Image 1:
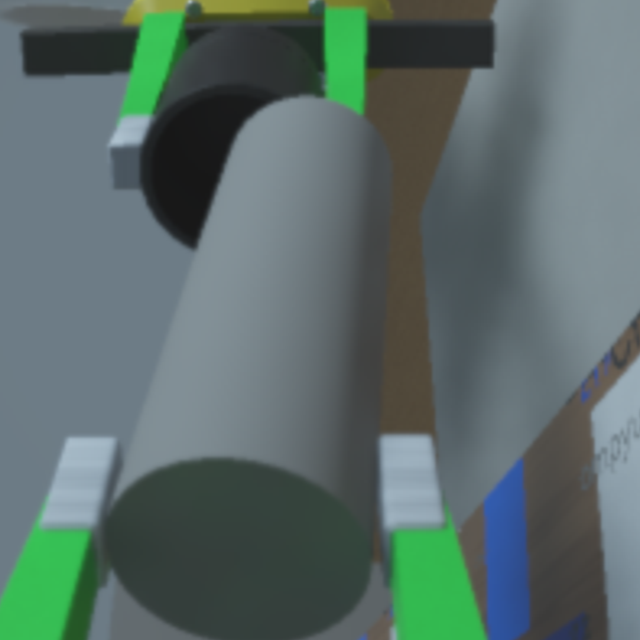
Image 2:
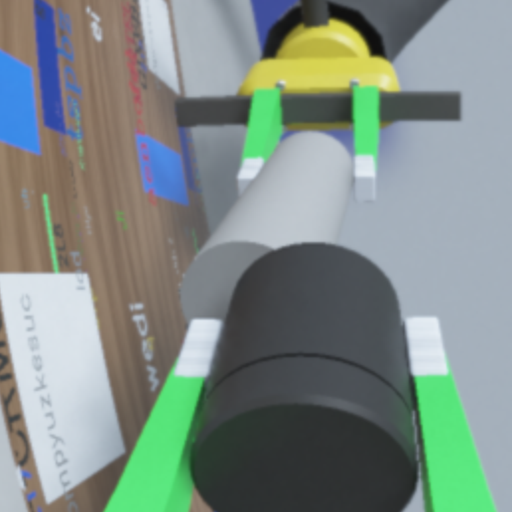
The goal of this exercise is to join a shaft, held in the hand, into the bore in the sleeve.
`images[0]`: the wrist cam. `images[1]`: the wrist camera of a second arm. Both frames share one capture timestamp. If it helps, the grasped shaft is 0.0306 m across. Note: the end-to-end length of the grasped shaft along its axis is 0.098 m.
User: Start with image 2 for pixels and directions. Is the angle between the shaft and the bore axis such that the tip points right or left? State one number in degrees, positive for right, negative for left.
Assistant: -6
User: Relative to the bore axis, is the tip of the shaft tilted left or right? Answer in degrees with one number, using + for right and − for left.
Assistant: -6
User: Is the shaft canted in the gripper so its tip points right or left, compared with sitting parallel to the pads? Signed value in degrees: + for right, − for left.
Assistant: -5
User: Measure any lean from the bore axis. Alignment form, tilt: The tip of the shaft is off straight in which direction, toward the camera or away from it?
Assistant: The tip is off straight by 4° toward the camera.
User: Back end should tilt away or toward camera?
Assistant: toward
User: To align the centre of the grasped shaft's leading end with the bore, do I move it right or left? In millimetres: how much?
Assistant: 14.6 mm right
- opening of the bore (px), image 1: (233, 174)
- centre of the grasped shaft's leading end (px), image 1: (310, 172)
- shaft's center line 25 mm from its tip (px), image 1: (297, 238)
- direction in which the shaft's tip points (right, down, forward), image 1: [0.09, -0.49, 0.86]
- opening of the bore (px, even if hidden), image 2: (314, 316)
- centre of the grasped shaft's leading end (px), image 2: (247, 306)
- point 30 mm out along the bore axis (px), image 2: (319, 249)
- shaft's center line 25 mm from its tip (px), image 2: (269, 259)
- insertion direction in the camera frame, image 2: [0.00, 0.42, -0.91]
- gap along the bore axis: 2.5 mm
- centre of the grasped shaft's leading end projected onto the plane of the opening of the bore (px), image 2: (246, 312)
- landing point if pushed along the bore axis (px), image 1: (310, 168)
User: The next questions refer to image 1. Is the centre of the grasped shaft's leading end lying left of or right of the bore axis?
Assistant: right
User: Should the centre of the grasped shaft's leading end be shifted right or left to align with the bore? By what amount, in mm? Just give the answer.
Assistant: 14.5 mm left
